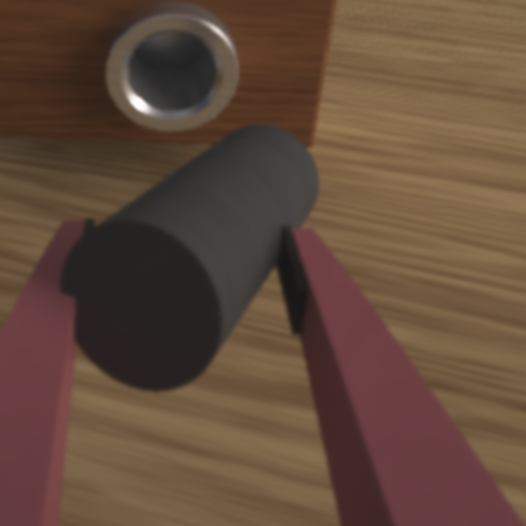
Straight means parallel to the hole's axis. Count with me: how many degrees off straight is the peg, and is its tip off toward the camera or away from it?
23.4 degrees, away from the camera.

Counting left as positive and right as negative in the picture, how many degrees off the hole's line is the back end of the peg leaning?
19.9°

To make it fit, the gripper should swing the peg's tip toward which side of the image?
Left

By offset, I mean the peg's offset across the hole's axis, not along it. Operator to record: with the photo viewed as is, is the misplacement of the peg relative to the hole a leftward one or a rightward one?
Rightward
